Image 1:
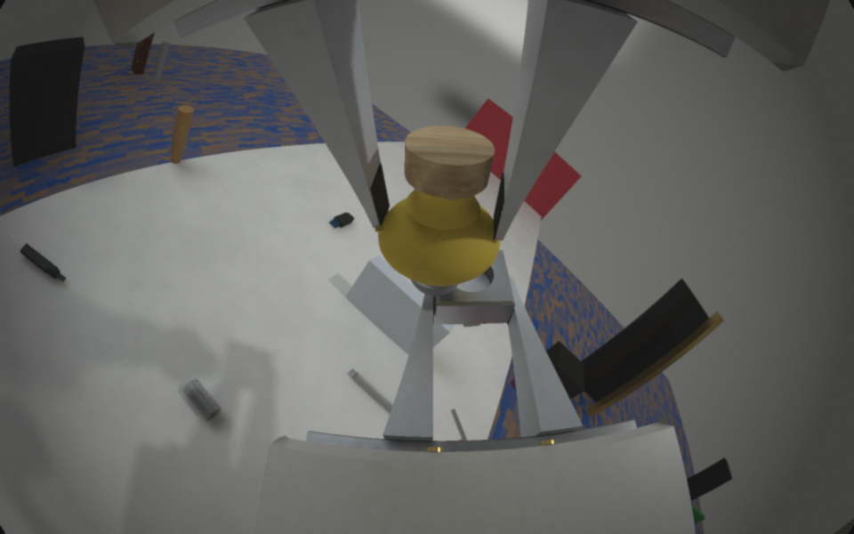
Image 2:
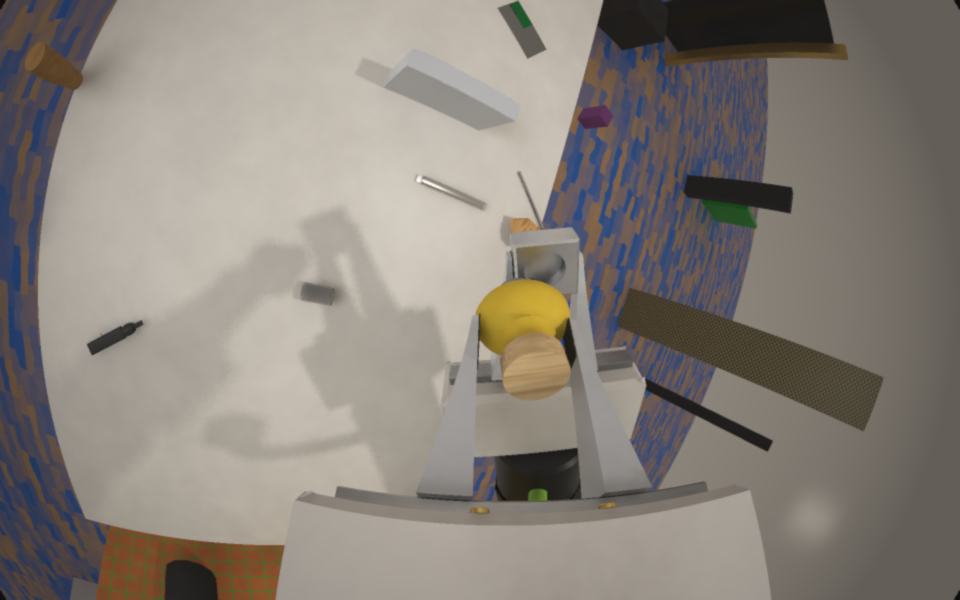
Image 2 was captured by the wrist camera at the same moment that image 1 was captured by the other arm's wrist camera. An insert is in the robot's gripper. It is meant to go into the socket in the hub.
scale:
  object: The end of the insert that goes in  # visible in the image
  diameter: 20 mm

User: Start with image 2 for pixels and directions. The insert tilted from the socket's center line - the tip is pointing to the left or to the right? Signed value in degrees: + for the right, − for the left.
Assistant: -2
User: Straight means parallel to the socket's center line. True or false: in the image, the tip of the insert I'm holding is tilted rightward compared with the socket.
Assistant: False
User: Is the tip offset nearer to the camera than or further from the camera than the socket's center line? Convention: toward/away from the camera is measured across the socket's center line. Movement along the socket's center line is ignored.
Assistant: Further
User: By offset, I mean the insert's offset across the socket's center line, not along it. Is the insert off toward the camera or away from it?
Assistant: away
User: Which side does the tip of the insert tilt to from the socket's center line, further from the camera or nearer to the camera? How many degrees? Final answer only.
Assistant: 0°
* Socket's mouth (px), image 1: (470, 272)
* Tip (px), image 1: (434, 277)
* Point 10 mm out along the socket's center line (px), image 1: (473, 256)
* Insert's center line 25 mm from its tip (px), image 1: (440, 230)
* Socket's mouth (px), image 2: (545, 270)
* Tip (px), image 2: (515, 293)
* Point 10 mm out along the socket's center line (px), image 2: (548, 280)
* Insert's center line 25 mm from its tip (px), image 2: (523, 323)
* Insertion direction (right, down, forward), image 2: [-0.02, -0.55, 0.84]
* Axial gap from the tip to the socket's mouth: 6.2 mm
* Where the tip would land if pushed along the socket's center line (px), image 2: (514, 287)
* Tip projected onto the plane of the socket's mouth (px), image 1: (434, 287)
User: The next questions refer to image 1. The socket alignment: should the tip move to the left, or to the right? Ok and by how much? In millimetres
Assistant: Right, 14.2 mm
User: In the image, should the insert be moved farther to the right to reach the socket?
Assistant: Yes
